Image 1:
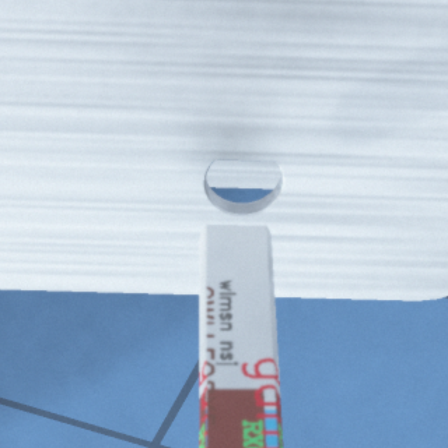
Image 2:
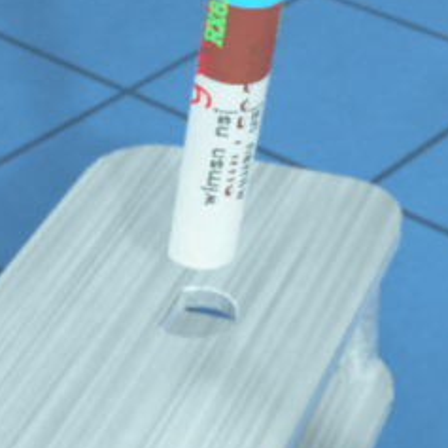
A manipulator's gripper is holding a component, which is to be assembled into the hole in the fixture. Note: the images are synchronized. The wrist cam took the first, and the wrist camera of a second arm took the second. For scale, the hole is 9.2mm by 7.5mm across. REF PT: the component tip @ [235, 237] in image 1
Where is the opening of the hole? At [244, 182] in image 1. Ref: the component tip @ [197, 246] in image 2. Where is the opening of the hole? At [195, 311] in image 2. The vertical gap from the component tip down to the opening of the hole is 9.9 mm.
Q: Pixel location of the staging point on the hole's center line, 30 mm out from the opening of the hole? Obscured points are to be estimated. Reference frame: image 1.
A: [257, 344]

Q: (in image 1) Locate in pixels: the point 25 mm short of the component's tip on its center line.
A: [240, 418]

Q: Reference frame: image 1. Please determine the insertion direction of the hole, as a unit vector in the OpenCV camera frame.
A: [0.00, -0.62, 0.78]

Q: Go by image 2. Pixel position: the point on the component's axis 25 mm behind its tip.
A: [232, 44]

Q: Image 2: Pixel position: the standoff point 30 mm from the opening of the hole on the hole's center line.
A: [184, 69]

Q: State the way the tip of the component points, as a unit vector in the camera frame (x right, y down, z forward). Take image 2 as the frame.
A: [-0.16, 0.69, 0.70]

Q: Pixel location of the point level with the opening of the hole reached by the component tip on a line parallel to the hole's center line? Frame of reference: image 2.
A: [201, 320]

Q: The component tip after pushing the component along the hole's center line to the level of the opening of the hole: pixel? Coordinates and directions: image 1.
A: [232, 191]

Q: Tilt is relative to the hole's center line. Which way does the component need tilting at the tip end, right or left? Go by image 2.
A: Right

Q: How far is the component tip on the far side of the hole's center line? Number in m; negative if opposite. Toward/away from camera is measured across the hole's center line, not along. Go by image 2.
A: -0.002

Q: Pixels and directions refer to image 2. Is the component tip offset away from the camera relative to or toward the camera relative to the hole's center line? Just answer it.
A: Toward

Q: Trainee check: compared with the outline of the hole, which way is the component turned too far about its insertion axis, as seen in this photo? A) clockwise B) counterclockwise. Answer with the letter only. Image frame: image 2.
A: B

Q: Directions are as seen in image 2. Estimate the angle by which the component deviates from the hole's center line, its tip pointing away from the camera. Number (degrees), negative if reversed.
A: 5

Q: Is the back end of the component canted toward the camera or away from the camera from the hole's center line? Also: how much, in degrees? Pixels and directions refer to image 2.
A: Toward, 5°

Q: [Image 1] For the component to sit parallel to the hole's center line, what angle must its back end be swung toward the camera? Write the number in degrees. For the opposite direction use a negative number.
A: 11
